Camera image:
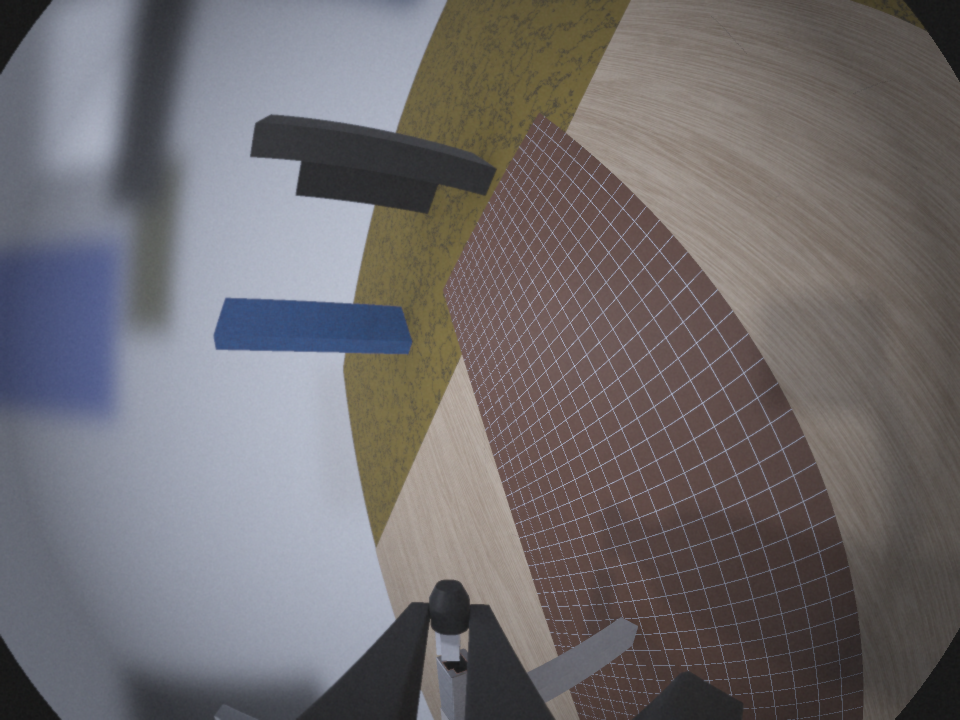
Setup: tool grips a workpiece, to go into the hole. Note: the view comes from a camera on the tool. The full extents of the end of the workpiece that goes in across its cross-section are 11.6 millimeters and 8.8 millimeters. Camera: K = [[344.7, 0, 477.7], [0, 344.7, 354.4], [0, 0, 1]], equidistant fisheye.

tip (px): (451, 652)
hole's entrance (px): (457, 662)
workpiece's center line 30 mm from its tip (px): (449, 595)
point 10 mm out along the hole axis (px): (457, 647)
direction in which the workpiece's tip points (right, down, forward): [0.00, 0.99, -0.11]
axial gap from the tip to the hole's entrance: 10.1 mm
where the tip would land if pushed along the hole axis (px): (452, 667)
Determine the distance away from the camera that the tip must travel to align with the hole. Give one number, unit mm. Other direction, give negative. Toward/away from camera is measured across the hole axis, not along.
2.8
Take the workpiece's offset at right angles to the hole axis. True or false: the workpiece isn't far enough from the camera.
True
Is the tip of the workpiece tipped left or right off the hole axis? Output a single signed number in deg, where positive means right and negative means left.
0
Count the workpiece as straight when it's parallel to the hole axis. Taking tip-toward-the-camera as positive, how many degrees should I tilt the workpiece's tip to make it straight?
-4 degrees
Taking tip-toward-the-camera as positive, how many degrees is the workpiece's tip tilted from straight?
4 degrees
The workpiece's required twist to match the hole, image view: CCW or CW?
CCW
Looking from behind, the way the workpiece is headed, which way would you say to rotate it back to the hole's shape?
Counterclockwise.
